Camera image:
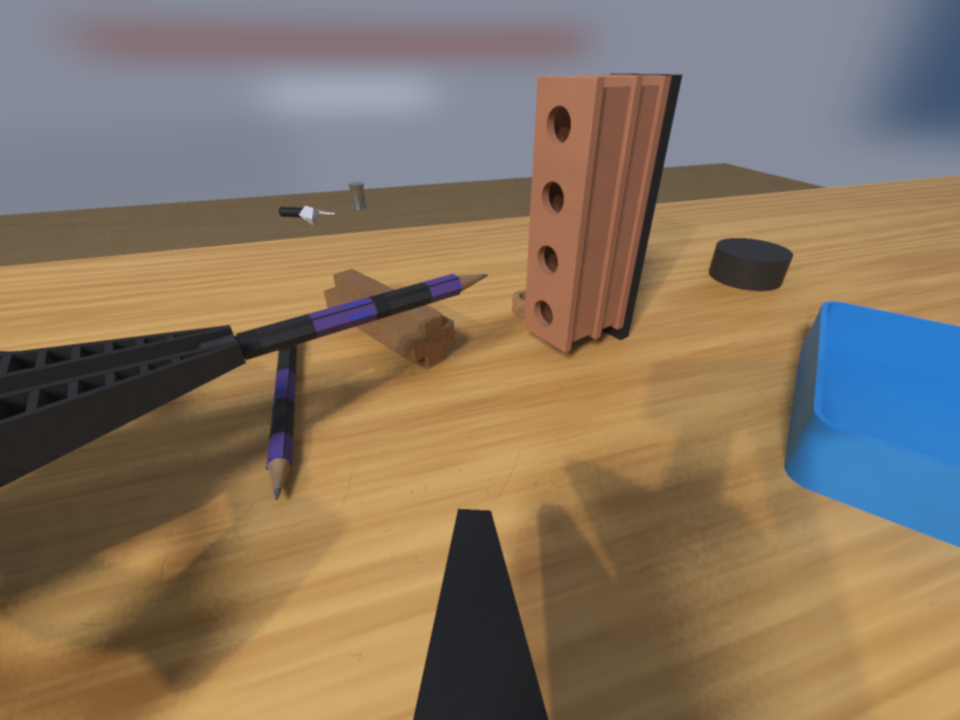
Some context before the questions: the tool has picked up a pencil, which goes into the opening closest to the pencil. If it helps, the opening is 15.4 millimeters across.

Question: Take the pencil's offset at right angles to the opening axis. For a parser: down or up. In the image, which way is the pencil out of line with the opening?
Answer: up
